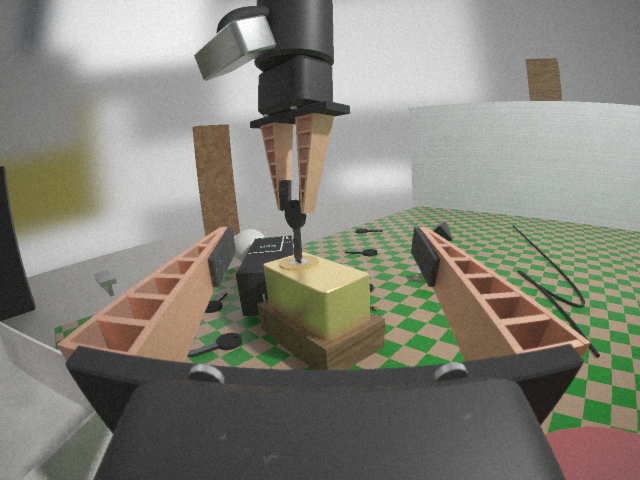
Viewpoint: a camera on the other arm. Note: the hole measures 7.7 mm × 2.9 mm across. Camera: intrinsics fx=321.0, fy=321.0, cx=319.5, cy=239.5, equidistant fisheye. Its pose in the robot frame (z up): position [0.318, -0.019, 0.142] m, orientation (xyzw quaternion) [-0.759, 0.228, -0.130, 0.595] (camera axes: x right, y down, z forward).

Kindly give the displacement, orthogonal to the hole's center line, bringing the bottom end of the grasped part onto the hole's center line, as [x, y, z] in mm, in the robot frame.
[0.1, -0.8, 0.0]
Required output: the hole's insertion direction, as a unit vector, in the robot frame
[0.00, 0.00, -1.00]
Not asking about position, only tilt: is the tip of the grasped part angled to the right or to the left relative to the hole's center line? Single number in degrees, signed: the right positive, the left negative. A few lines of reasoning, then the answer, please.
Tip at (298,261)
30 mm back along its center line: (295,223)
If it were straight, that would be at (294,223)
The difference has a component of 0.9 px to the right
At about 1.32 px/mm, that's 0.9 / 1.32 = 0.7 mm
Its top leans asin(0.7 / 30) = 1° that way, so its tip points to the left
Answer: -1
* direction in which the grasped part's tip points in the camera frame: [0.05, 0.97, 0.24]
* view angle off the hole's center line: 72 degrees
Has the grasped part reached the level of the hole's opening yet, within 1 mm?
yes
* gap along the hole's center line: 0.2 mm
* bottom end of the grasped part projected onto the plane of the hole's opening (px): (298,261)
